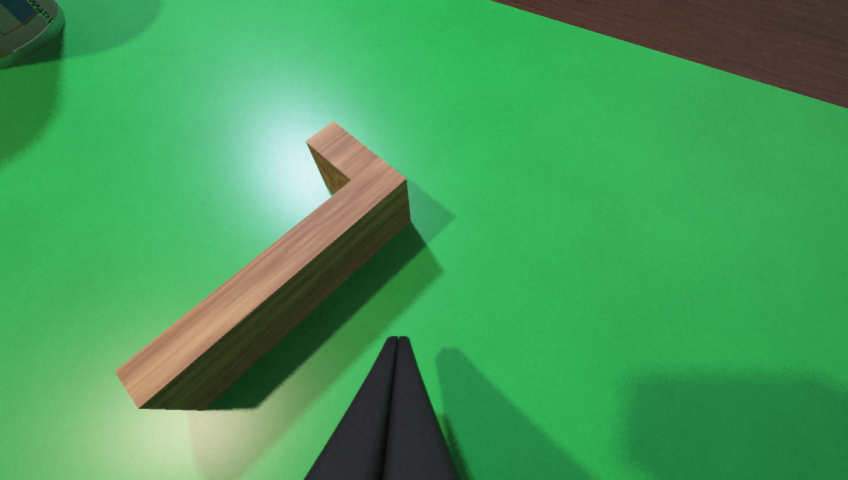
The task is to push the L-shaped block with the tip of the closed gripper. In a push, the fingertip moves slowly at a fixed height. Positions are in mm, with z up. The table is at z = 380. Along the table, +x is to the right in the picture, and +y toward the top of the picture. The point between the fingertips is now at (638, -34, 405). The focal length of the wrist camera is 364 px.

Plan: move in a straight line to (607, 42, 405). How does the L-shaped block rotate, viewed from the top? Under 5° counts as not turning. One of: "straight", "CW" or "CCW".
CCW

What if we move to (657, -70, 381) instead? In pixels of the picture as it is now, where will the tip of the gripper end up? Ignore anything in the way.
(458, 465)
